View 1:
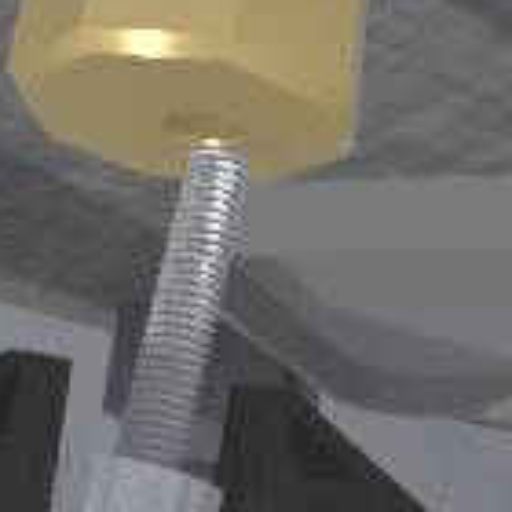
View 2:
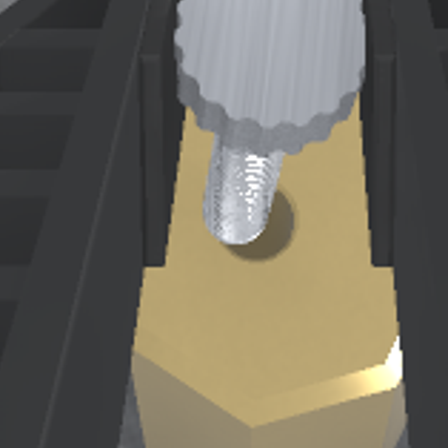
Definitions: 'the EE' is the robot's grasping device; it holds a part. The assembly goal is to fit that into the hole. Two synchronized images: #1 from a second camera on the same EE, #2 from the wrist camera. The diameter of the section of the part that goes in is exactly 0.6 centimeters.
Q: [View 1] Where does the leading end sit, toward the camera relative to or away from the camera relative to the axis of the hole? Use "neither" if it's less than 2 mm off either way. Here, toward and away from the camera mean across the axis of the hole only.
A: neither
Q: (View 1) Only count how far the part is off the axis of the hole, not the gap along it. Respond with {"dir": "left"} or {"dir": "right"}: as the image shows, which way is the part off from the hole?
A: {"dir": "right"}
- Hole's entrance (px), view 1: (204, 129)
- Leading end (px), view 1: (221, 161)
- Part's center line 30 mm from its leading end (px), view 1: (139, 487)
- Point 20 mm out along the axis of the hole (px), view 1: (171, 342)
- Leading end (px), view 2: (235, 212)
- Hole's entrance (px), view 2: (256, 219)
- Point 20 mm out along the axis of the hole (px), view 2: (257, 122)
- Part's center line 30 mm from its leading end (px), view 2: (268, 55)
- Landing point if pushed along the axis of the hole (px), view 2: (235, 225)
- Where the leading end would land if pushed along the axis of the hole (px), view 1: (226, 131)
